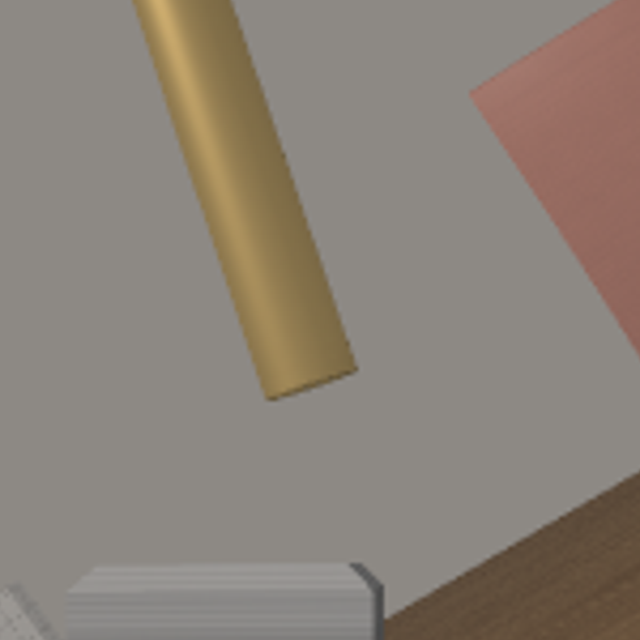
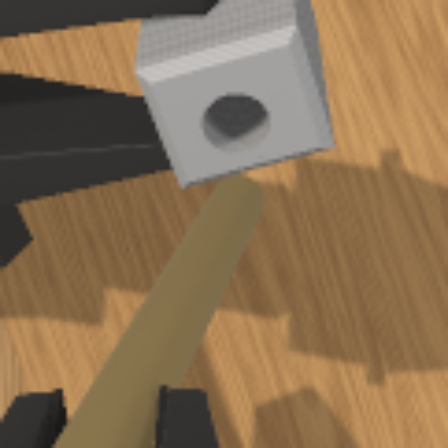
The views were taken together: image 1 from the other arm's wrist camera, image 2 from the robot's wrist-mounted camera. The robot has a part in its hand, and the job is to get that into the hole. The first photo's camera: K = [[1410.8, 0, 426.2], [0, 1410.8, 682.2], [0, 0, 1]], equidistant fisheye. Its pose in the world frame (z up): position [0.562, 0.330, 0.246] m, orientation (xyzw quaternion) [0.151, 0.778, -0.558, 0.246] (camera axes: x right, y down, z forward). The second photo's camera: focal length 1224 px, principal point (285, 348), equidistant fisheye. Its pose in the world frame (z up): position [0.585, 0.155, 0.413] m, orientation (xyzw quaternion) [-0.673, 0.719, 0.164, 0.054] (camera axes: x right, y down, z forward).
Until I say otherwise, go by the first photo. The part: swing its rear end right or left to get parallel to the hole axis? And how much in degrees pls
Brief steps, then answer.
Leading end at (312, 385)
30 mm back along its center line: (199, 51)
If it were straight, that would be at (315, 39)
The difference has a component of 115.6 px left
At about 11.99 px/mm, that's 115.6 / 11.99 = 9.6 mm
Its rear end leans asin(9.6 / 30) = 19° that way, so its leading end points right
Answer: 19° right

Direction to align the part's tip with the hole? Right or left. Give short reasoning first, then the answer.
Leading end at (312, 385), hole at (256, 563)
Gap along the axis ≈ 14.4 mm
Pushed straight in, it lands at (312, 563)
Its miss has a component of 56.0 px right
Scale that way ≈ 12.28 px/mm
Offset = 56.0 / 12.28 = 4.6 mm
Answer: left

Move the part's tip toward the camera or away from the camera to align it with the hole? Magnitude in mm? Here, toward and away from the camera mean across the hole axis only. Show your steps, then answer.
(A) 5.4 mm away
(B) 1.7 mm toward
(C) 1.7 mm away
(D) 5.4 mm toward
The first photo: leading end at (312, 385), hole at (256, 563)
The second photo: leading end at (238, 199), hole at (236, 124)
Let g be the gap along the axis, d the offset away from the first photo's camera, and s the offset to the right in the first photo
s ≈ 4.6 mm
In the first photo it looks 14.4 mm out along the axis: 1.0 g = 14.4
In the second photo it looks 0.2 mm across the axis (right is positive): 0.93 d + 0.38 s = 0.2
Solving: g = 14.4 mm, d = -1.7 mm
Answer: C
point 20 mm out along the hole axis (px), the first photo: (256, 321)
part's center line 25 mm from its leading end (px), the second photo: (208, 254)
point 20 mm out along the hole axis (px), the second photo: (237, 192)
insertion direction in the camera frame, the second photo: [-0.04, -0.64, 0.77]
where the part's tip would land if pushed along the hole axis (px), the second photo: (237, 150)
